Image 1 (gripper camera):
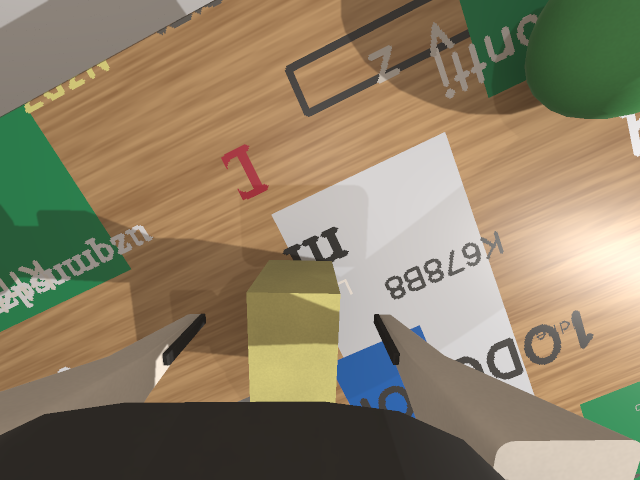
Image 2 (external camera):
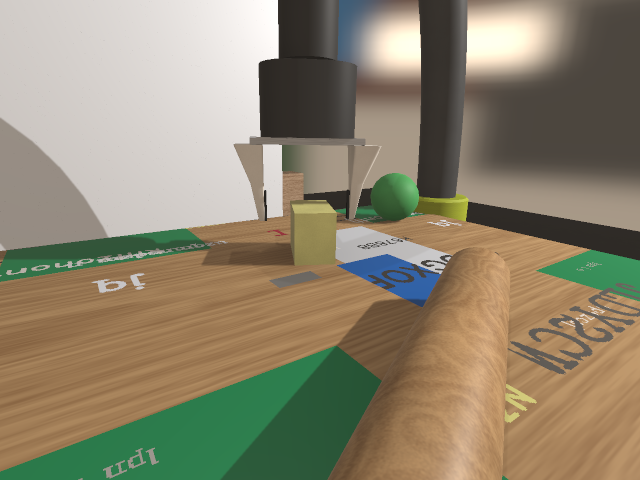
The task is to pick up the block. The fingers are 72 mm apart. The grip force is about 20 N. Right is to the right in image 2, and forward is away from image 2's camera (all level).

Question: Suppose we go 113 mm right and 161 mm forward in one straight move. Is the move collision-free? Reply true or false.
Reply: false
